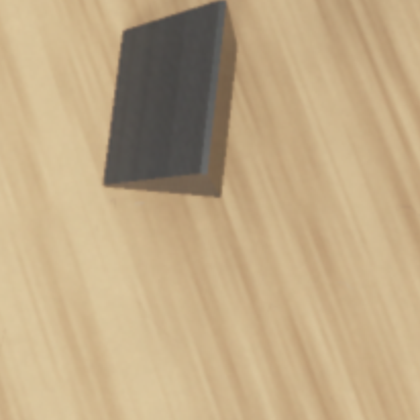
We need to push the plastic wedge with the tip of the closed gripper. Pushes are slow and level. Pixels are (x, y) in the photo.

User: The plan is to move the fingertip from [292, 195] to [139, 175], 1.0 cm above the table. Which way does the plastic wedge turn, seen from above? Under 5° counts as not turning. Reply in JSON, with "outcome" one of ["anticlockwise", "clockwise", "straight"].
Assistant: {"outcome": "clockwise"}
